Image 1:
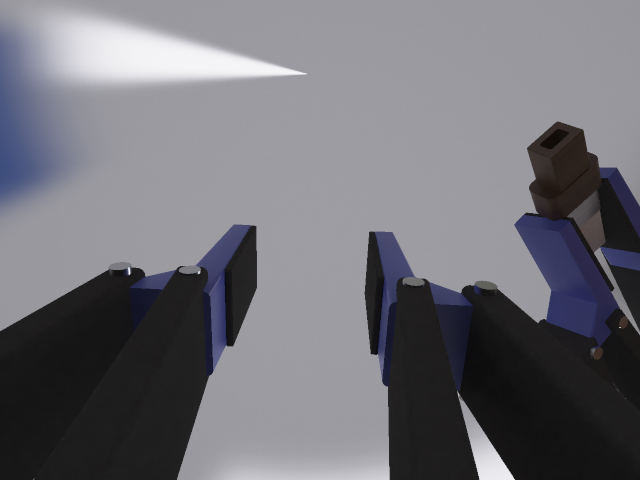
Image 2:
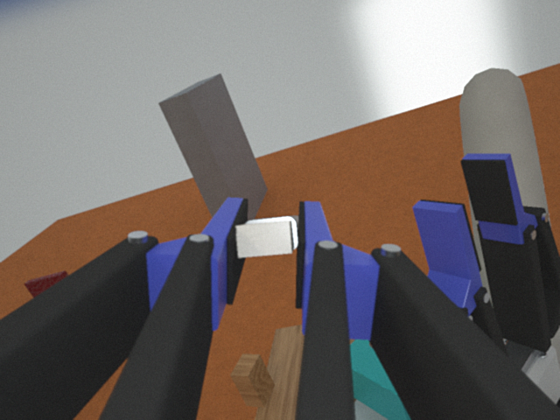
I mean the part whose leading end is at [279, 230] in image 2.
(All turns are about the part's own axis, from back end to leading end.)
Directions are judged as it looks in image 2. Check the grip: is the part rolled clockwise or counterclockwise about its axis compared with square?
Counterclockwise

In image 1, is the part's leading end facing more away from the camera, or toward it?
Toward

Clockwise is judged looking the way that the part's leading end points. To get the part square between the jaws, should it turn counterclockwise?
No
